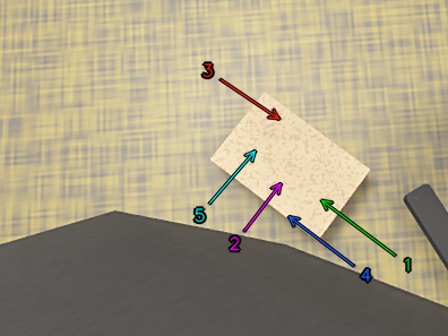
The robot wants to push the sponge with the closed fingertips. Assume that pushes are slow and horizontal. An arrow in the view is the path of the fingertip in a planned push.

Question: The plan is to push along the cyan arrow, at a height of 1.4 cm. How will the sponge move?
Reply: It slides, and turns clockwise by about 35° (seen from above).
